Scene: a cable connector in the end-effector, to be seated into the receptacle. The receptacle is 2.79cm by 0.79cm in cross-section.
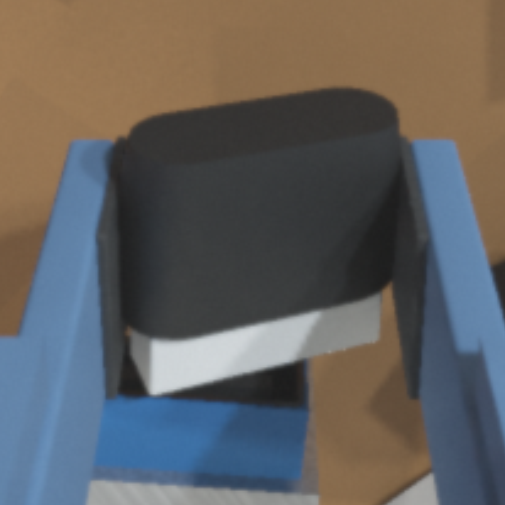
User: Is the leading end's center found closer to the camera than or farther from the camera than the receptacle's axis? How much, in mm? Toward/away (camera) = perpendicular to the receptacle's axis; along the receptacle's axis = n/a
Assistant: 1.6 mm closer
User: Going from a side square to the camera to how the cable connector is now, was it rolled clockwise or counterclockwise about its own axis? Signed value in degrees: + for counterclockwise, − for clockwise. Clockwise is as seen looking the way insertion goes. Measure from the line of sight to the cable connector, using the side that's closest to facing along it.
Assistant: 24
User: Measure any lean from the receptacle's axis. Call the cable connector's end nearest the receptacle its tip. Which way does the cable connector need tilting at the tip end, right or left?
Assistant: Left
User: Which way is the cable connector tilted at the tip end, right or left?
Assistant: Right
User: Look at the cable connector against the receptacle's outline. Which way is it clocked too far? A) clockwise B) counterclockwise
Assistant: B
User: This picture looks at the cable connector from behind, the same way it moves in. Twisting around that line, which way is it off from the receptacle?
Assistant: Counterclockwise.
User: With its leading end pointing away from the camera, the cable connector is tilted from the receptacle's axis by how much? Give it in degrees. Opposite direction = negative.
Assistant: -2
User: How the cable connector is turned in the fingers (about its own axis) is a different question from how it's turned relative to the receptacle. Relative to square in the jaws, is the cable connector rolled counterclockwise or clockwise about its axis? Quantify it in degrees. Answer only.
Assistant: 22° counterclockwise
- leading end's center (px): (256, 347)
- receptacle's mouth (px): (179, 369)
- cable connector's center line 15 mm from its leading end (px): (261, 234)
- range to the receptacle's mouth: 15.3 cm
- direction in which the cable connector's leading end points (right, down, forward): [-0.04, 0.94, 0.34]
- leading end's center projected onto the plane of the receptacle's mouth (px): (252, 386)
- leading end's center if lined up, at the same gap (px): (182, 330)
